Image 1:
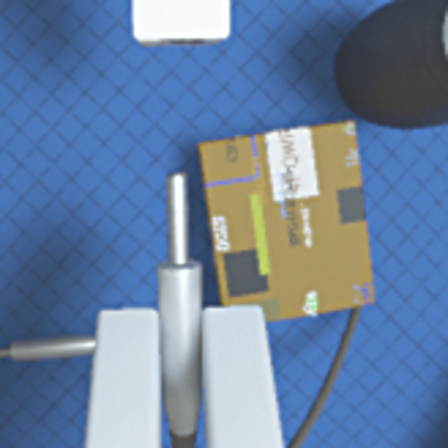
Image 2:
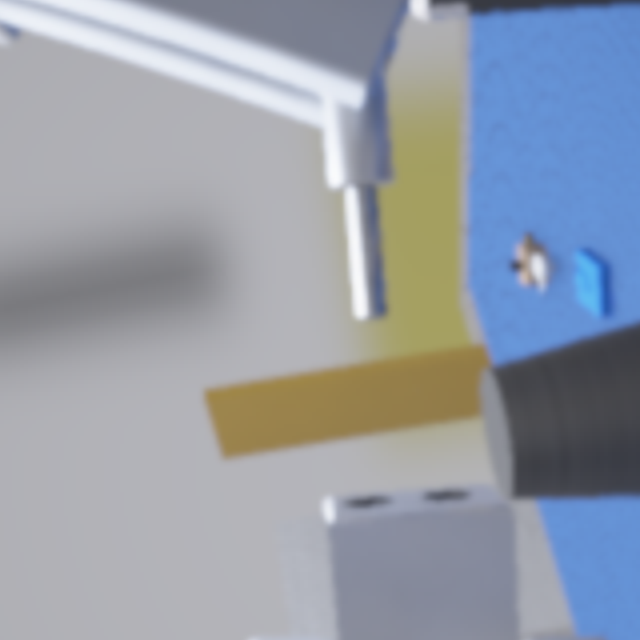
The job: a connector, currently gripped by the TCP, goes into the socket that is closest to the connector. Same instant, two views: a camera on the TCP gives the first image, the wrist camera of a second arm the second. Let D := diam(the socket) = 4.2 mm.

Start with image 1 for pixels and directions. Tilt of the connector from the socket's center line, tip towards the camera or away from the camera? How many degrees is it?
away, 1 degree
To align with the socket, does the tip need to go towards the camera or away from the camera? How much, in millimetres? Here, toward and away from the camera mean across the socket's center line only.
towards, 2 mm
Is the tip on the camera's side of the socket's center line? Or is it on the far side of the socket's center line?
far side
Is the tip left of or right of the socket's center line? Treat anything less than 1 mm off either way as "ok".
left
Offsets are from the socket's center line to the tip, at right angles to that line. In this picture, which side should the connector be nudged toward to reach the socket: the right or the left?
It should be nudged toward the right.
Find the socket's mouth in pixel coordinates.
[187, 40]
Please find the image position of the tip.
[176, 172]
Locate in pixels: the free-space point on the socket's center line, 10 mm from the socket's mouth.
[188, 94]
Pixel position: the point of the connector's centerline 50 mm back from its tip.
[182, 410]
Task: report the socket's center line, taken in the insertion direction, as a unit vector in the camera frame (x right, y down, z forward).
[-0.03, -0.98, -0.17]
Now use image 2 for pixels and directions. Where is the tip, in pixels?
[373, 319]
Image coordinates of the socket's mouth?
[367, 502]
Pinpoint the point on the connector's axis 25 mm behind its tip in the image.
[358, 133]
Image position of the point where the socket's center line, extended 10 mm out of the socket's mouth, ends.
[362, 430]
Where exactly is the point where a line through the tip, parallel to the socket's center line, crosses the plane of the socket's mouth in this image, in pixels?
[385, 504]
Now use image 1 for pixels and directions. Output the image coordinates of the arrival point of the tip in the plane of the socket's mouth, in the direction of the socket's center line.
[172, 41]
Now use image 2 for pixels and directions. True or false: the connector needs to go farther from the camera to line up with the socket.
True
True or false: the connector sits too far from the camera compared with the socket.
False
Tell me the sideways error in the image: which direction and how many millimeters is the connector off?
Right, 2 mm
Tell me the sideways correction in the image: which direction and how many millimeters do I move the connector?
Left, 2 mm
